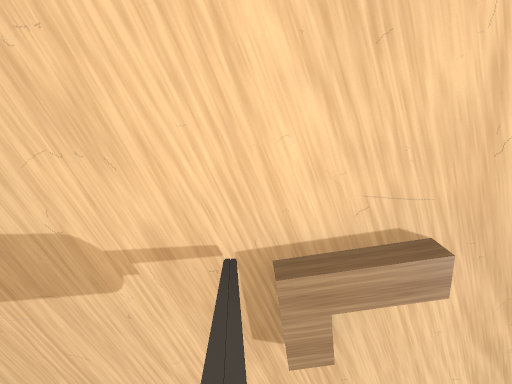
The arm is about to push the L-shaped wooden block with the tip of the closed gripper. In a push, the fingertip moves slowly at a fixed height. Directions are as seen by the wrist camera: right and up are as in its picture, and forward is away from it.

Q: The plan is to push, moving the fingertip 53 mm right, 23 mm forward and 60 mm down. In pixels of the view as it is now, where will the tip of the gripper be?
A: (320, 347)

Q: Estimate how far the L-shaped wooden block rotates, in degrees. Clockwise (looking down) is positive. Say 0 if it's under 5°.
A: -24
